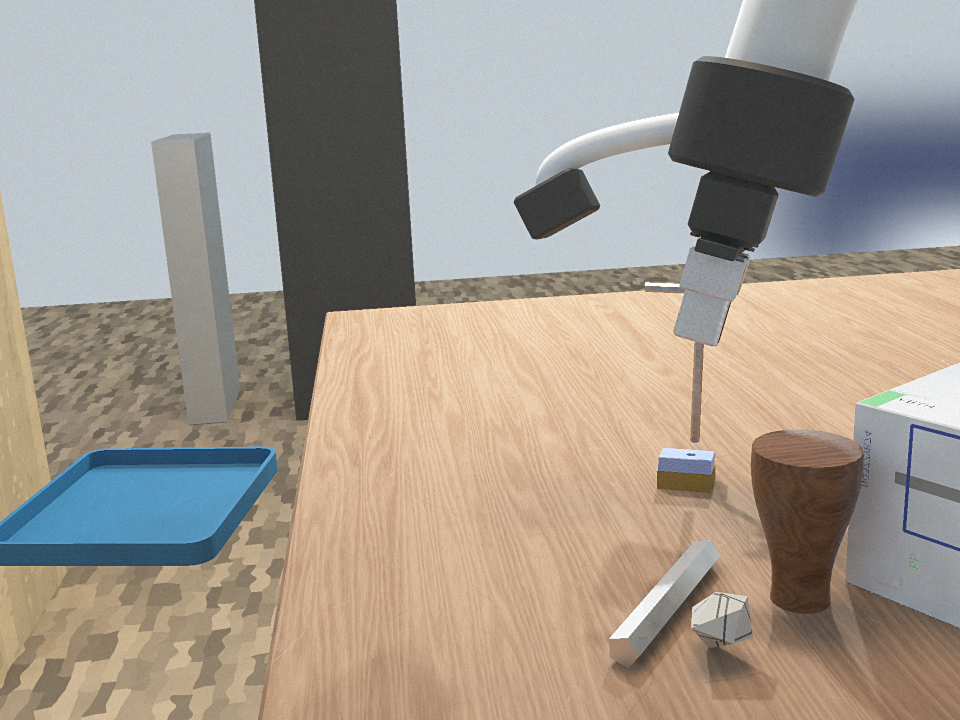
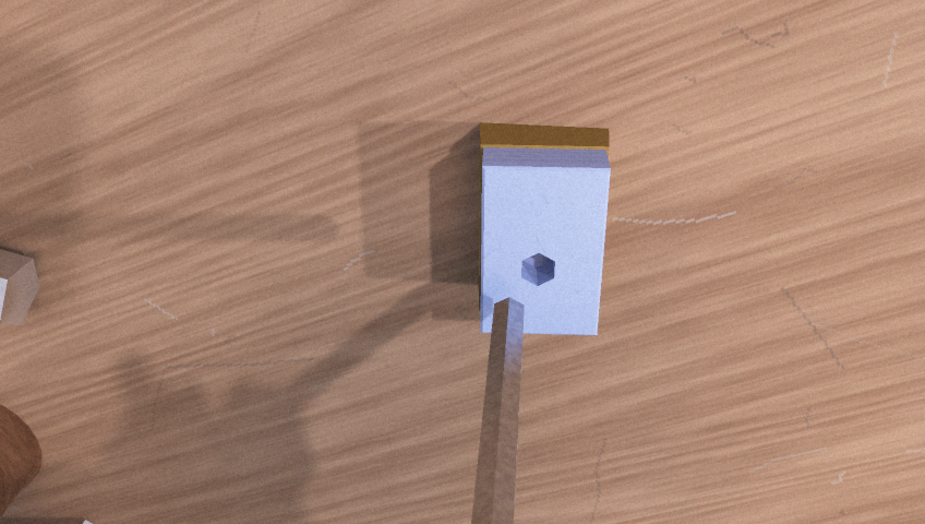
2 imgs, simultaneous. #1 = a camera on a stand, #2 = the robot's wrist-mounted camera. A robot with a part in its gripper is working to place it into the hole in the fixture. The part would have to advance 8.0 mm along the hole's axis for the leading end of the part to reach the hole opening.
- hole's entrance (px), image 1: x=691, y=454
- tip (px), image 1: x=694, y=441
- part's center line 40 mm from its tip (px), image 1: x=698, y=364
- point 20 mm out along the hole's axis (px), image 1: x=692, y=416
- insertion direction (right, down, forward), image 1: [0.02, 0.98, 0.19]
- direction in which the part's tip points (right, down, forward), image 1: [0.01, 0.97, 0.24]
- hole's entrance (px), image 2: x=538, y=269
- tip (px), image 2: x=509, y=310
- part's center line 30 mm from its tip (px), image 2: x=497, y=460
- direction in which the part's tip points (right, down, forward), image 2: [0.08, -0.49, 0.87]
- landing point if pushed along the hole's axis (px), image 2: x=509, y=281
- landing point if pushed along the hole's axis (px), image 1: x=694, y=457
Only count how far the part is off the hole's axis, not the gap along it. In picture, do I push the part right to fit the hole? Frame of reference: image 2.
Yes
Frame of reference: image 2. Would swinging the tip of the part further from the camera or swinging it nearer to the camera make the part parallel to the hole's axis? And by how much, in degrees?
further, 1°
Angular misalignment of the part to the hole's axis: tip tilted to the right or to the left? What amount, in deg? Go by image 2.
right, 2°
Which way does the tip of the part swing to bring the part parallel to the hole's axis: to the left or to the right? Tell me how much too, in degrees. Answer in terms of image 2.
left, 2°
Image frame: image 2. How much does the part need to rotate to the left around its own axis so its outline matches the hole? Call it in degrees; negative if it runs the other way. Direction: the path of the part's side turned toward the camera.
0
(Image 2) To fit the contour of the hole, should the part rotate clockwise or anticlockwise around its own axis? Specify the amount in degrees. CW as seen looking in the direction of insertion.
0°
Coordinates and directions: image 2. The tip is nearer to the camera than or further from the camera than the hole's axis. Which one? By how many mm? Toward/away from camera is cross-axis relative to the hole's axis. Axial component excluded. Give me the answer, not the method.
further, 2 mm
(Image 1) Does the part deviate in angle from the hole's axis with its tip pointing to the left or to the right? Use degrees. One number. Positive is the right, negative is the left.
-1
